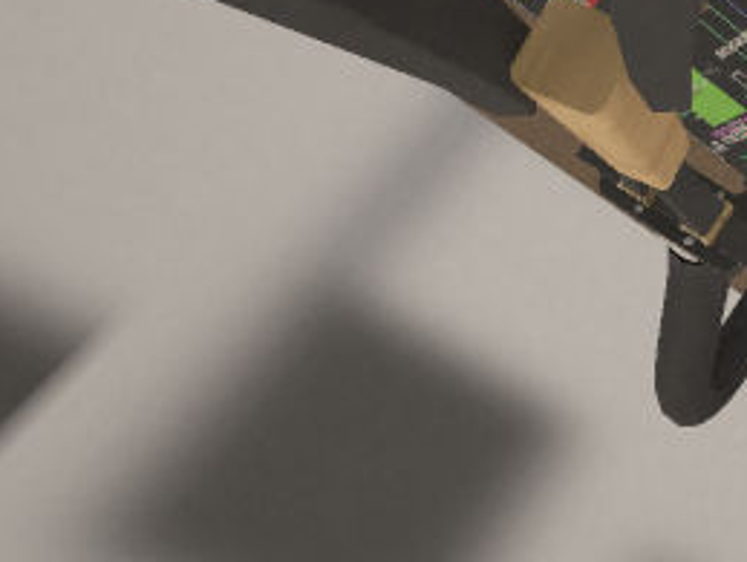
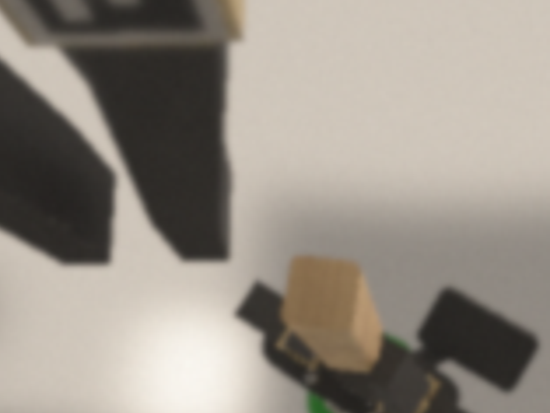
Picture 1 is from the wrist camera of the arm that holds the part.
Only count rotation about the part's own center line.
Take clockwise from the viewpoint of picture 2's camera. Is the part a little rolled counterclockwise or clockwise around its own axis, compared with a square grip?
Counterclockwise

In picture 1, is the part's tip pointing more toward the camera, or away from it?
Away
